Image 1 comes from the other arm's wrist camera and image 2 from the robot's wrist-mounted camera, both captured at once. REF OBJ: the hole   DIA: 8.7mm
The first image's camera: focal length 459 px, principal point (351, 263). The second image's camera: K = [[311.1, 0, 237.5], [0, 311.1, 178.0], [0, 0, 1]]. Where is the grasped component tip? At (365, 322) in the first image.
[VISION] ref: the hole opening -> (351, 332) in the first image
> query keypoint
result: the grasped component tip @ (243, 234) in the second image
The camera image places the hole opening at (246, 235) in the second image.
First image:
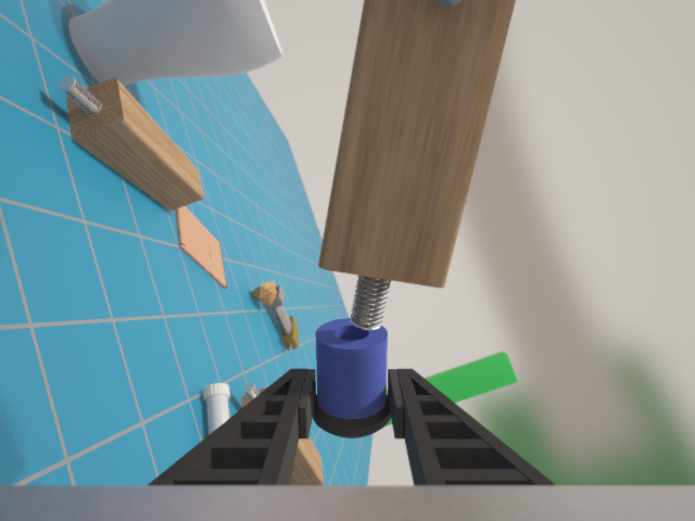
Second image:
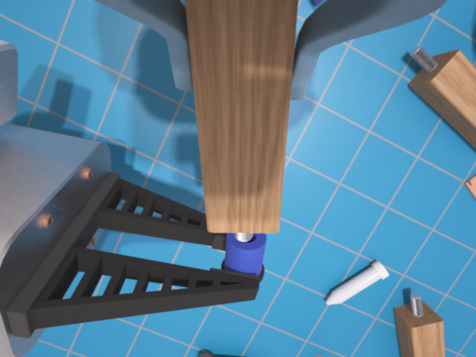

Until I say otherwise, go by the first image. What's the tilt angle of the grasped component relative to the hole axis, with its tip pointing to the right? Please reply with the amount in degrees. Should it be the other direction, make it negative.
-10

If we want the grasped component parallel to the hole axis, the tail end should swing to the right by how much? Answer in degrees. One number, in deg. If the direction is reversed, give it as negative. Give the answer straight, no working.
-10

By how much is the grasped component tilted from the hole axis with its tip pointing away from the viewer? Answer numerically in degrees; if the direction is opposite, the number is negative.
5

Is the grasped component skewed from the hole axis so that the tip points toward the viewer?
no

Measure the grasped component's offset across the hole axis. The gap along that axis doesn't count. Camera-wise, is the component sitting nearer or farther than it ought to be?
nearer

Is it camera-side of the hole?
Yes.
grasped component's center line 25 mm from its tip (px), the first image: (385, 224)
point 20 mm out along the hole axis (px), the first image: (351, 254)
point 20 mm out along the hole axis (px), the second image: (251, 198)
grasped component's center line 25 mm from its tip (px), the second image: (243, 192)
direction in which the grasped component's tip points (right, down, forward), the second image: [0.02, 0.75, 0.66]
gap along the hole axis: 3.4 mm
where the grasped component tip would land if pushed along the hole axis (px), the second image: (243, 240)
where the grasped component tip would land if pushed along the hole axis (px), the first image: (365, 335)

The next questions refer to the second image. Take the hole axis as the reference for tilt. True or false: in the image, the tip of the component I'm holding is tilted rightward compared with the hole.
True

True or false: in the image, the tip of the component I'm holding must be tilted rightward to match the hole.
False

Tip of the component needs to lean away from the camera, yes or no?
No

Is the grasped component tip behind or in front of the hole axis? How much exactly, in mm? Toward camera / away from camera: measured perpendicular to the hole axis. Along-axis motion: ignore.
3.4 mm in front

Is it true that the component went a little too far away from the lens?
No
